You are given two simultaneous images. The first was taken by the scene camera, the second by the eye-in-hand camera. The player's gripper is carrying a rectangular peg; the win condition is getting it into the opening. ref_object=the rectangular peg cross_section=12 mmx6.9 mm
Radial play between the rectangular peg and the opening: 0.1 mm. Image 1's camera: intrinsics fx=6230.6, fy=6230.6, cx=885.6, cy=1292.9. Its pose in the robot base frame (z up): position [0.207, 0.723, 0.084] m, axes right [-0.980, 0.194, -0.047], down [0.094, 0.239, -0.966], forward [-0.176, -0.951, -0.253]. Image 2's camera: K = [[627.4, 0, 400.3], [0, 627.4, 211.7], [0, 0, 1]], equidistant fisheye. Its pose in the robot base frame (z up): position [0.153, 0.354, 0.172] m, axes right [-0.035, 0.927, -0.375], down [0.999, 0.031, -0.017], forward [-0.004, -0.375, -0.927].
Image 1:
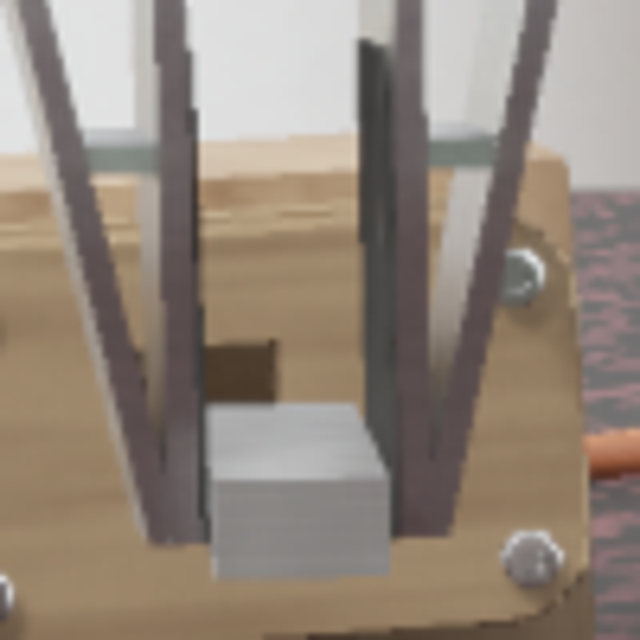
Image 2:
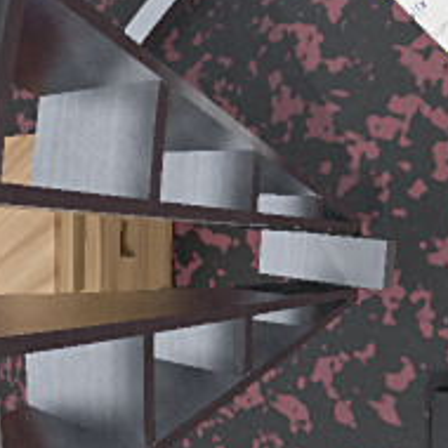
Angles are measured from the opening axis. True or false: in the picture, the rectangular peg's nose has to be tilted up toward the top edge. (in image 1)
False

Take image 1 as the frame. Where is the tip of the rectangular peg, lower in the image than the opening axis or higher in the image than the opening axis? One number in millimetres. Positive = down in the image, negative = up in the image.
-1.0

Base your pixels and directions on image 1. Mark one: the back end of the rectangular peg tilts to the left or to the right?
left

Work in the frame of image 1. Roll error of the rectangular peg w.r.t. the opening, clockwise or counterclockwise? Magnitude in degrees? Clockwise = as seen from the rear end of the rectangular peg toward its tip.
2.4 deg clockwise
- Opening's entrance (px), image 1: [207, 388]
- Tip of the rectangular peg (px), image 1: [274, 451]
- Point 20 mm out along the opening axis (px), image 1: [229, 413]
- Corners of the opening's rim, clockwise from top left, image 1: [130, 350], [277, 340], [283, 425], [136, 435]
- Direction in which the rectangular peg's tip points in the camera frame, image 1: [-0.15, -0.28, 0.95]
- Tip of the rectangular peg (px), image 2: [267, 250]
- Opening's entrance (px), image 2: [128, 238]
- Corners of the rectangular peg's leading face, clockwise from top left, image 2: [262, 227], [275, 228], [271, 271], [258, 272]
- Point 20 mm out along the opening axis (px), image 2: [172, 242]
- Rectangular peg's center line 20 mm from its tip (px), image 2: [332, 258]
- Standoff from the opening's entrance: 56.5 mm
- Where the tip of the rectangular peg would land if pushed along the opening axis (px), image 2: [126, 239]
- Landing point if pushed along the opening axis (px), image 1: [206, 375]
